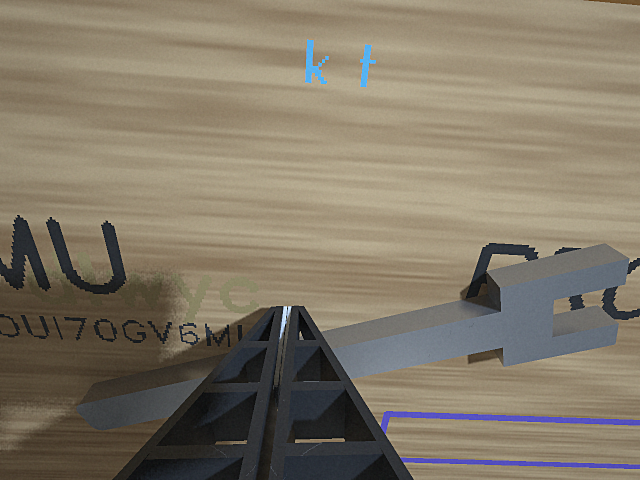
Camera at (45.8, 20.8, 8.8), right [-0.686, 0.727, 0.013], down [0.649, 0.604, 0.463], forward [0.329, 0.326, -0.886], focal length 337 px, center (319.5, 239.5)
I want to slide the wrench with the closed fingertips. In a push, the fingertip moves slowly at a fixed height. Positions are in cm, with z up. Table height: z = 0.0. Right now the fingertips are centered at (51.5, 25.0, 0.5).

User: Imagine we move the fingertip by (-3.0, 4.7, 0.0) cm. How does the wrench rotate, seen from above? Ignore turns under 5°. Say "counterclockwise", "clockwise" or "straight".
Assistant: clockwise

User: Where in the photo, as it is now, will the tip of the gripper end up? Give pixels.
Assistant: (456, 339)

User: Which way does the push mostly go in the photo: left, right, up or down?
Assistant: right

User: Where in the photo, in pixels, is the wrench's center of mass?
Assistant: (351, 351)
